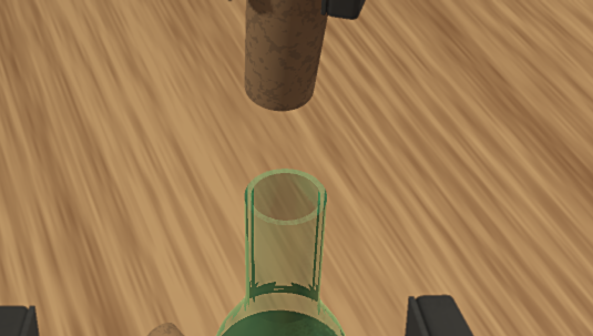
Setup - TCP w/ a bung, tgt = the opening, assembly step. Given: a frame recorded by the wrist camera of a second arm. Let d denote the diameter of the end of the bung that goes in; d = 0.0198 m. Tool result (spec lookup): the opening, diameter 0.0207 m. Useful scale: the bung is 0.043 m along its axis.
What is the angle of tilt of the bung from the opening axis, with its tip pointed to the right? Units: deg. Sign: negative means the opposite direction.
-3
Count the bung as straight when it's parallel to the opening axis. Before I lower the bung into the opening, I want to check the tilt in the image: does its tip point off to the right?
No
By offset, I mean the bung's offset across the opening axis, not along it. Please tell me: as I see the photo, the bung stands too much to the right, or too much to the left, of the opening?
Too much to the left
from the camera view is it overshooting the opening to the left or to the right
to the left
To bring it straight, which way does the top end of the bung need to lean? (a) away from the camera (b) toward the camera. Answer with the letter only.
a
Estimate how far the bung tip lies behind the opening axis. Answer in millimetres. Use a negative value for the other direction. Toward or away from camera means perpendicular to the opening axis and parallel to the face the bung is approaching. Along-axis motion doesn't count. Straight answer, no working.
-2.5
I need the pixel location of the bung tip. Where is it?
(279,86)
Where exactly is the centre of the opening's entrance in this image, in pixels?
(285,196)
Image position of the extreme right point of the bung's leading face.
(313,88)
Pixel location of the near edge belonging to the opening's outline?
(285,220)
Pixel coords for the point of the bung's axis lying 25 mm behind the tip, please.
(287,9)
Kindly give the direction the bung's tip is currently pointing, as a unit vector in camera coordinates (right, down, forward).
[-0.04, 0.59, 0.80]
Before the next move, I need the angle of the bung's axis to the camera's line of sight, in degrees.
48 deg
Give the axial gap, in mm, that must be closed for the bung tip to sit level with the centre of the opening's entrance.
41.4 mm
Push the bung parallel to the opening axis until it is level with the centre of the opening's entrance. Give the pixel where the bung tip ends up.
(276,201)
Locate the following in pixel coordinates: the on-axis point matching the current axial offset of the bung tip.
(289,81)
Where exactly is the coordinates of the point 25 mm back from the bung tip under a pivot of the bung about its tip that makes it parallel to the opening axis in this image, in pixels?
(281,2)
